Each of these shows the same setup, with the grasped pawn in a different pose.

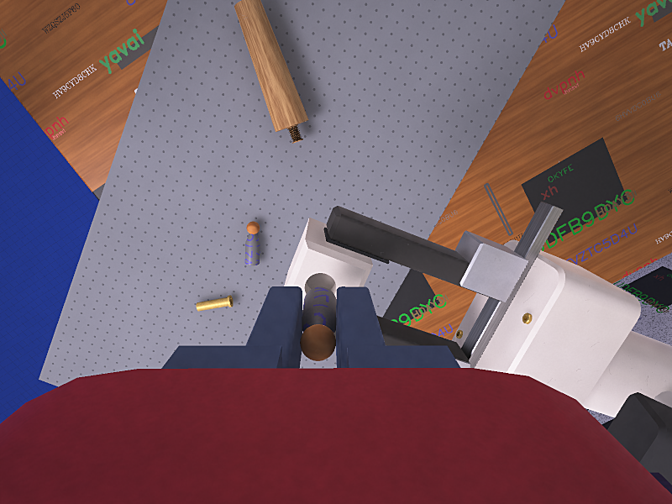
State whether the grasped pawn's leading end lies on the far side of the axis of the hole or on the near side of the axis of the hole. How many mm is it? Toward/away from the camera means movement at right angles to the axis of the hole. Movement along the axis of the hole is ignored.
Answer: far side, 0.1 mm

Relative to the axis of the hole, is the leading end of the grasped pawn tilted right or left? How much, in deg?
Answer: 0°

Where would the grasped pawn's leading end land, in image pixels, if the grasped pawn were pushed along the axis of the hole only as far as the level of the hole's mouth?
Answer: (320, 288)

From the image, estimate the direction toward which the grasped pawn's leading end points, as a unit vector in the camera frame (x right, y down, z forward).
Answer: [-0.03, -0.28, 0.96]

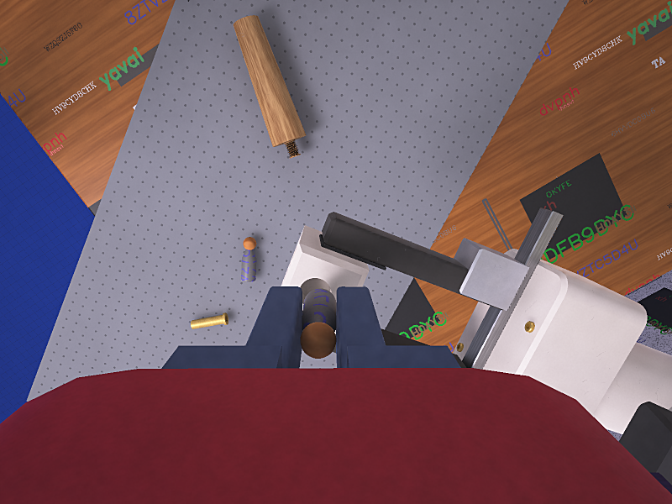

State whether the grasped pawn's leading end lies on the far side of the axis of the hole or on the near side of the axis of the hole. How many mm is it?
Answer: far side, 1.2 mm

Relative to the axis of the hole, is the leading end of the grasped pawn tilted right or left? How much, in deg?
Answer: 0°

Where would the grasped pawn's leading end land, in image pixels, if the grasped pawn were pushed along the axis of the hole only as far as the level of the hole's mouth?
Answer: (320, 296)

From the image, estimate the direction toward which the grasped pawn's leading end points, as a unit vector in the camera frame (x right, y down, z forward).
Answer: [-0.03, -0.23, 0.97]

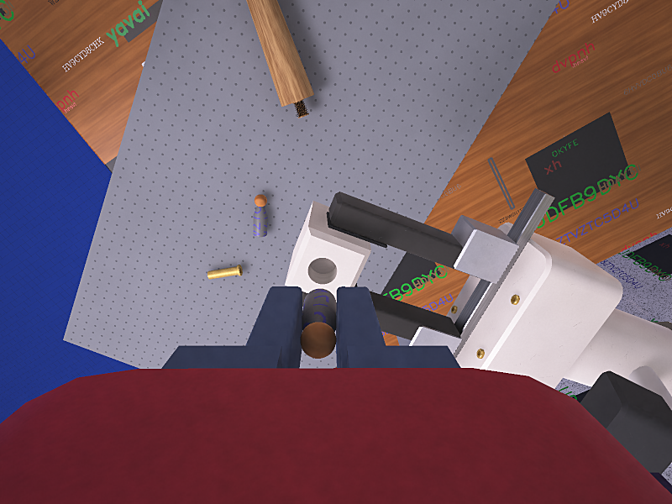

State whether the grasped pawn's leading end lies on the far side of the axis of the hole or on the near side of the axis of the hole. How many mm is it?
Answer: 0.0 mm

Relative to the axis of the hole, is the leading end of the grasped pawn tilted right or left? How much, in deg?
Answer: left, 1°

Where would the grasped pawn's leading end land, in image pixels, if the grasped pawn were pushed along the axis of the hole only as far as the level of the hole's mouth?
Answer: (322, 271)

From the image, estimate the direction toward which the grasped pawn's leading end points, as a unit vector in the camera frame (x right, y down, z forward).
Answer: [-0.03, -0.23, 0.97]

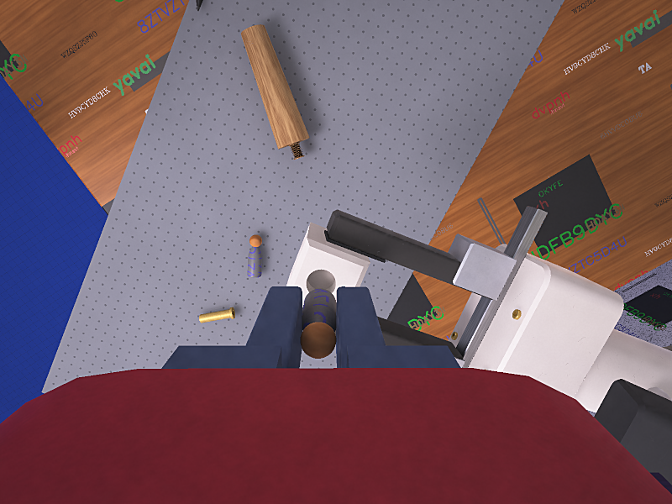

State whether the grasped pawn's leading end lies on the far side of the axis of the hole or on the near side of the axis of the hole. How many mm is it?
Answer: 0.0 mm

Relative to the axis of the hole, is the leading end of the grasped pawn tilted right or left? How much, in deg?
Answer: 0°

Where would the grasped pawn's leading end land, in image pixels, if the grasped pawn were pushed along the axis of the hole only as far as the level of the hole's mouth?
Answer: (321, 283)

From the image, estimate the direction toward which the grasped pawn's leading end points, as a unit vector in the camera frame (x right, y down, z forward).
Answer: [-0.03, -0.23, 0.97]

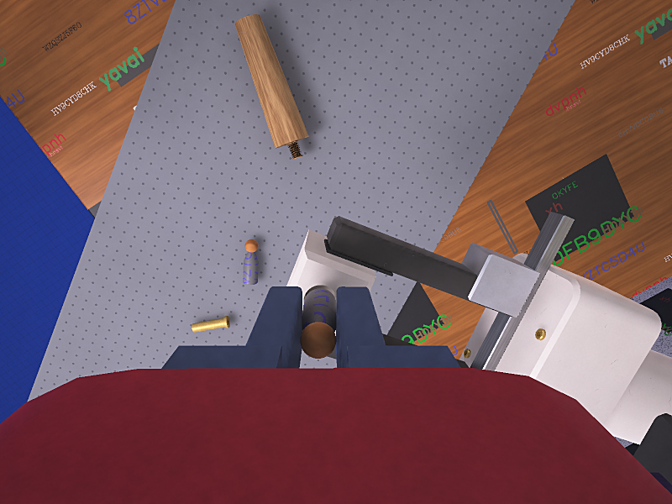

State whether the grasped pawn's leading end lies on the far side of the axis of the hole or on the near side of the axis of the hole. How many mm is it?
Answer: far side, 0.1 mm

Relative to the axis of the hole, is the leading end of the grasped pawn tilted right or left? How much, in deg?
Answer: 0°

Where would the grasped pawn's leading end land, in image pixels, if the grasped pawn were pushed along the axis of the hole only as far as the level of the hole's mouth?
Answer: (320, 301)

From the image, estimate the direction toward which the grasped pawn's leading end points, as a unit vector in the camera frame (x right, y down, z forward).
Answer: [-0.03, -0.23, 0.97]

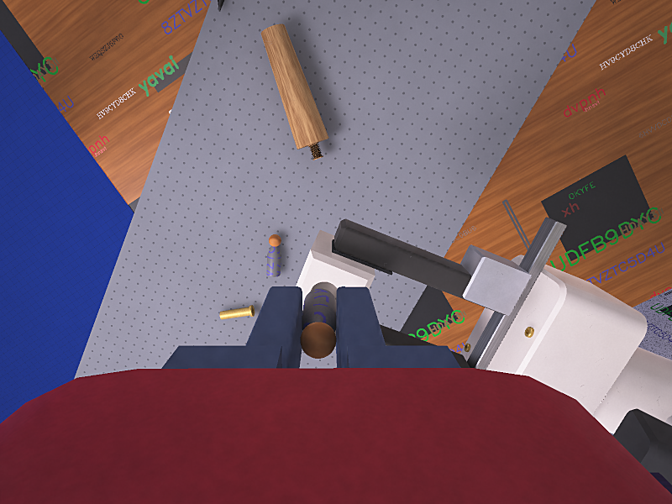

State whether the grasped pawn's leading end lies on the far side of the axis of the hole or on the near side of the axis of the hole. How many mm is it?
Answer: near side, 5.1 mm

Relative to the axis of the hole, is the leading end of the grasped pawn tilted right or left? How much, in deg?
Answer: left, 4°

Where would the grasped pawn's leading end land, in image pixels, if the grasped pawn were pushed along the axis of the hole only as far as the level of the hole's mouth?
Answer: (324, 284)

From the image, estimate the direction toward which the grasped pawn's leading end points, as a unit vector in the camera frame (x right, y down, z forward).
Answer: [-0.03, -0.23, 0.97]

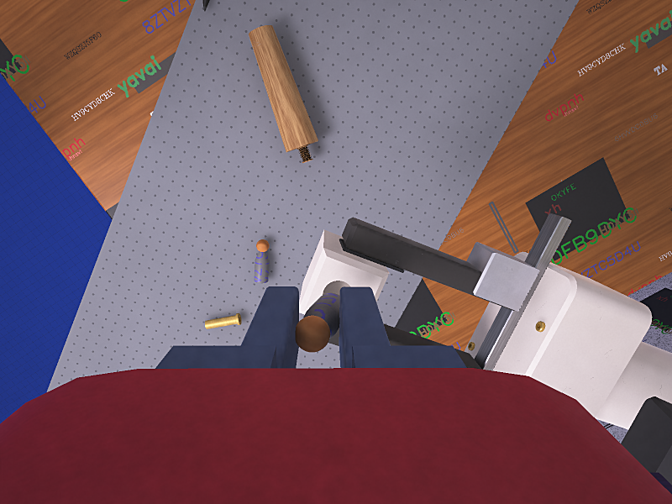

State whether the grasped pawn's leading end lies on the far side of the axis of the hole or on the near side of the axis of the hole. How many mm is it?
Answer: near side, 0.8 mm

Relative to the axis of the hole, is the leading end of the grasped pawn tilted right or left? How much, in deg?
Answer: right, 11°

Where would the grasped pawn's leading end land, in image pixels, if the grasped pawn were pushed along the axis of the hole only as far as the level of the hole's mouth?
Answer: (331, 294)

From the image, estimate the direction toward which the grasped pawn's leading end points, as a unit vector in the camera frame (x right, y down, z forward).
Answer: [0.16, -0.11, 0.98]

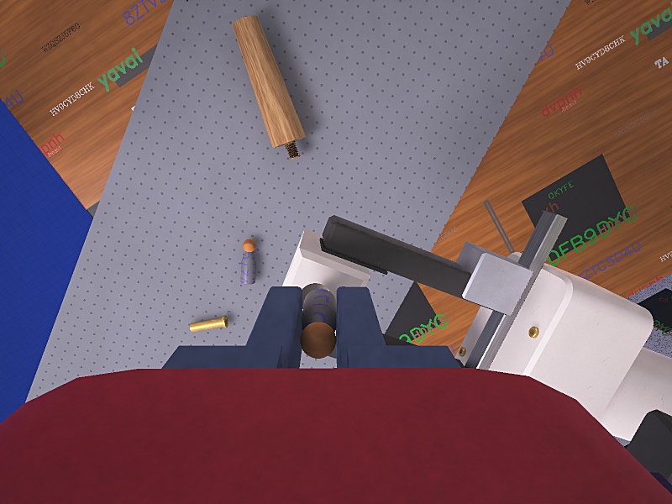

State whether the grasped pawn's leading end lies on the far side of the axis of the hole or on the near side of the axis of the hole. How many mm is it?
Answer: far side, 0.1 mm

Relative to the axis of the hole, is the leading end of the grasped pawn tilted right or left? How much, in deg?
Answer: 0°

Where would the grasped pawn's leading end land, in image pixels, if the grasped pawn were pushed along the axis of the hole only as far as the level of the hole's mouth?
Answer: (320, 299)

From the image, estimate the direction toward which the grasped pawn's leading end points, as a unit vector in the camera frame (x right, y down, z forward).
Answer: [-0.03, -0.23, 0.97]
